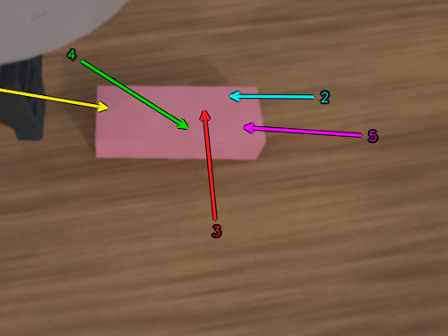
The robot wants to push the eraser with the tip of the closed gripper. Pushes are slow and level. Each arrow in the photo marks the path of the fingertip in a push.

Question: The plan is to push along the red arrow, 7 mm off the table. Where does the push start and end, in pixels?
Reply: From (215, 219) to (204, 112)

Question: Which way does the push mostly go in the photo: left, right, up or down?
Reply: up

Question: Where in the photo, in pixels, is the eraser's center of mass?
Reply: (175, 122)

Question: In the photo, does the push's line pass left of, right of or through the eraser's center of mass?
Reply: Right of it

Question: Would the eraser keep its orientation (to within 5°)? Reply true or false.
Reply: false
